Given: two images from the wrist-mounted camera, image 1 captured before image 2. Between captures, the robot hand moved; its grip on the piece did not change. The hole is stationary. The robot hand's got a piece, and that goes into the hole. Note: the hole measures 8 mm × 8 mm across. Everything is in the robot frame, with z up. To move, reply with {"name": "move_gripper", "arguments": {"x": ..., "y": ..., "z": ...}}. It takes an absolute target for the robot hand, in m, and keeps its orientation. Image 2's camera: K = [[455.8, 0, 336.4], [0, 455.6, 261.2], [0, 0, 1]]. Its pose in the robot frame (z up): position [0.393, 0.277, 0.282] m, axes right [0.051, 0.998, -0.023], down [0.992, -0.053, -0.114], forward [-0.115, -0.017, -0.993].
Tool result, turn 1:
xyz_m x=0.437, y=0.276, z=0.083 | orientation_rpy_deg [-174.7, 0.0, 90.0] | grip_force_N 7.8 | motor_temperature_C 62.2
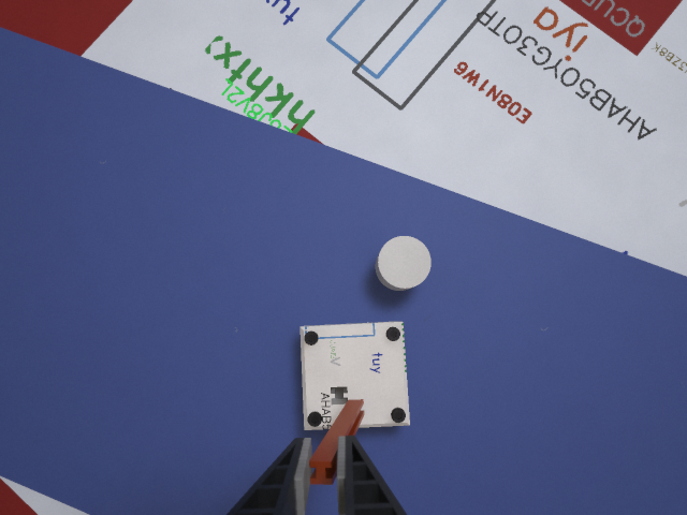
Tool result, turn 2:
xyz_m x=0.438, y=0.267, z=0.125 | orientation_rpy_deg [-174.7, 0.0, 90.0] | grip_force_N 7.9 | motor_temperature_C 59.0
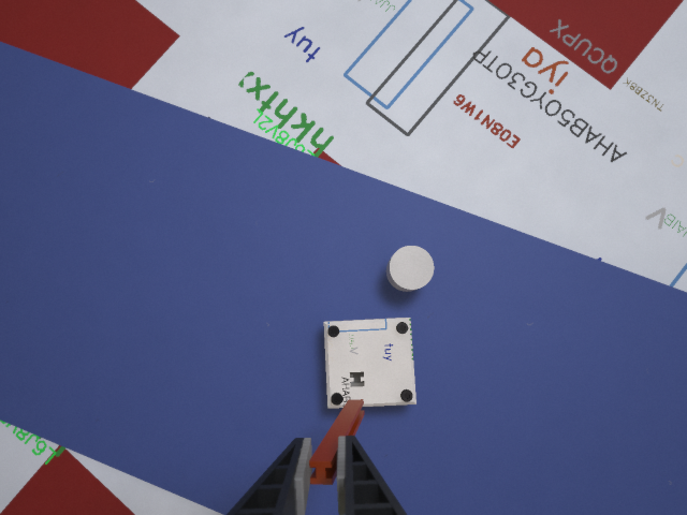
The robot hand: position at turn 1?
x=0.437, y=0.276, z=0.083

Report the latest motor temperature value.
59.0 C
